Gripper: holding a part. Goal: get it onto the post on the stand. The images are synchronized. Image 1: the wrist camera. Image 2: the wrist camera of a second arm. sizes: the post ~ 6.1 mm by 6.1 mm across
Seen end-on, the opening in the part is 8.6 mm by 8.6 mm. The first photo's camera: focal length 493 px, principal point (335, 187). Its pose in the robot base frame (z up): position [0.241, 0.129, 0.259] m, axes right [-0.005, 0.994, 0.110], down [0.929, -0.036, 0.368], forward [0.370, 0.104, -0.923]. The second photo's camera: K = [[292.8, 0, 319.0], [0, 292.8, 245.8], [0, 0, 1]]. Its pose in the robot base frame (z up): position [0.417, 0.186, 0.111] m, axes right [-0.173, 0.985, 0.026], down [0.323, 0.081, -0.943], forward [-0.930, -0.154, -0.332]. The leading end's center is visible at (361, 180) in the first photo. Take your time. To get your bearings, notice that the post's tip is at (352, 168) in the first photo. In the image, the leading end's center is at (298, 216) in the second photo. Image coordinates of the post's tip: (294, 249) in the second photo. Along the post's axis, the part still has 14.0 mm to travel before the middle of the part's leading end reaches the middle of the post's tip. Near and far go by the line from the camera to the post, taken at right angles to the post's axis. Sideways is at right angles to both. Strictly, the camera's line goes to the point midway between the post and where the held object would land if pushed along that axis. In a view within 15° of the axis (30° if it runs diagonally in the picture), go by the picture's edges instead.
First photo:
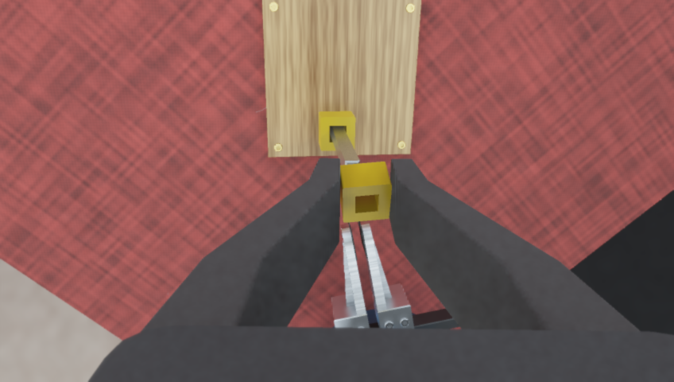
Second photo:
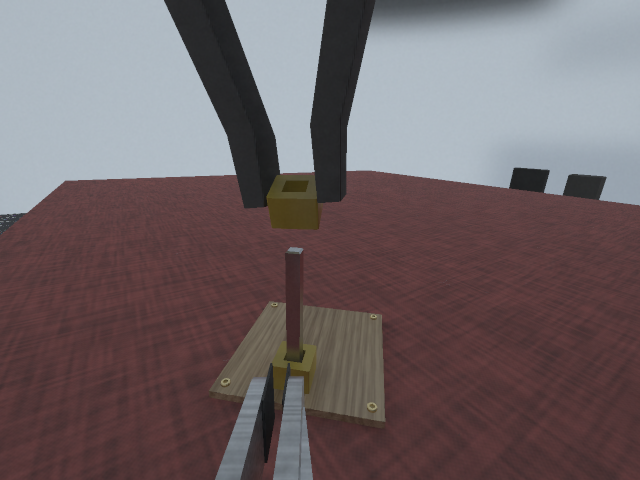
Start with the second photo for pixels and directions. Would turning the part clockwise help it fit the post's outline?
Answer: Yes.

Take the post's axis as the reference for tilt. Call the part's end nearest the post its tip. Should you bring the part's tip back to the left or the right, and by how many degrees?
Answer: The left, 4.9°

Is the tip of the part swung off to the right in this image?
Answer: Yes.

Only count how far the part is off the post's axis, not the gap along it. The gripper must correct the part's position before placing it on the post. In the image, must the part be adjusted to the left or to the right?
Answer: To the left

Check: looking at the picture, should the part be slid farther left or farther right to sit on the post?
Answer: Farther left

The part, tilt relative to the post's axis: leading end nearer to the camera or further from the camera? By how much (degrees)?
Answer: Further, 19.9°

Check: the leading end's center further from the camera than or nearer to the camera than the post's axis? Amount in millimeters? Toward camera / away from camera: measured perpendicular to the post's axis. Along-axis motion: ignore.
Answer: Nearer, 0.5 mm
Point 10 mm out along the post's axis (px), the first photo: (356, 176)
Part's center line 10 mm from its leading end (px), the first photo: (365, 198)
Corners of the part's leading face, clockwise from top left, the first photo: (338, 164), (385, 160), (383, 195), (339, 199)
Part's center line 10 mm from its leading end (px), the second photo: (296, 193)
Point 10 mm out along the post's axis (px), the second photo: (294, 225)
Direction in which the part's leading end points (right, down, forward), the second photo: [0.04, 0.77, 0.64]
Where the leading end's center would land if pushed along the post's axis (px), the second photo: (298, 250)
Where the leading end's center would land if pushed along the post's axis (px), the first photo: (356, 168)
